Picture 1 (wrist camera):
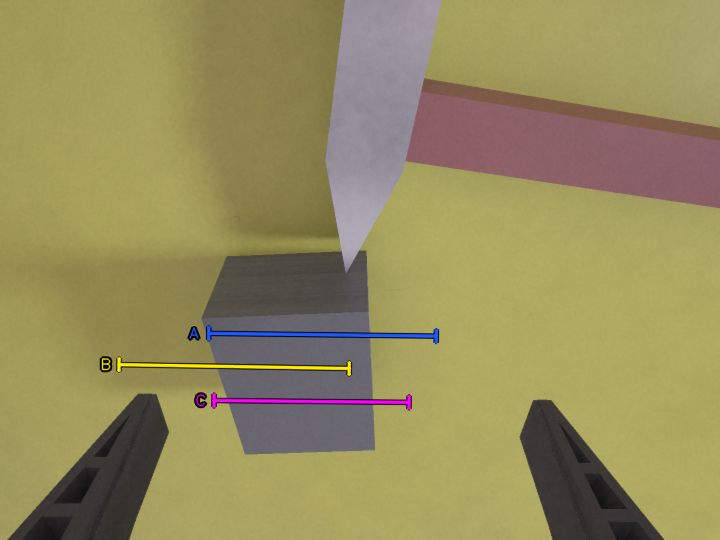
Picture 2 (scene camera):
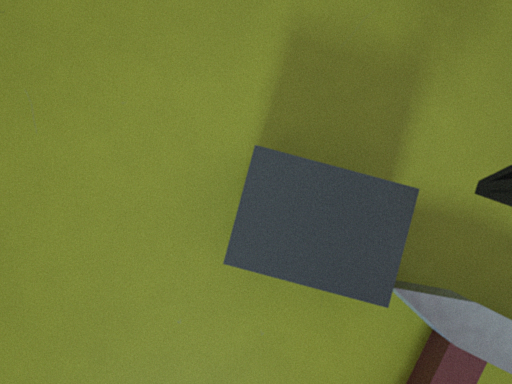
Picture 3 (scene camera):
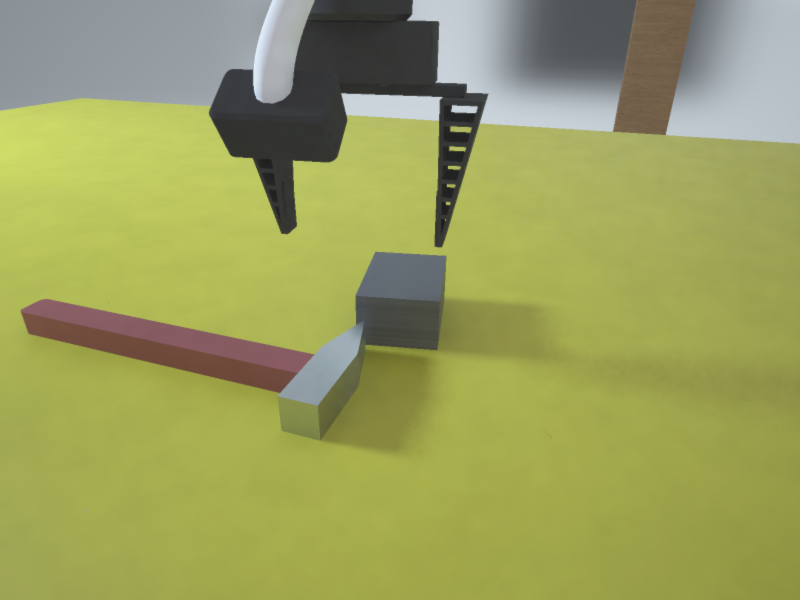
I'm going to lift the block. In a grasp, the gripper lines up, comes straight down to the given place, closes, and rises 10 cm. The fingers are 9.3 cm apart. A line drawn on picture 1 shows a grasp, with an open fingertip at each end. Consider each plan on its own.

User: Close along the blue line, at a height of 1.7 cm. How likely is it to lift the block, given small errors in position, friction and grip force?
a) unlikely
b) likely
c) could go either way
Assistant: b

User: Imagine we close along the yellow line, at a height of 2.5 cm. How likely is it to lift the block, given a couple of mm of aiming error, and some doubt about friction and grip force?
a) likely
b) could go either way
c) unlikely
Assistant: c

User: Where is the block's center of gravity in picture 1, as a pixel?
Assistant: (303, 356)
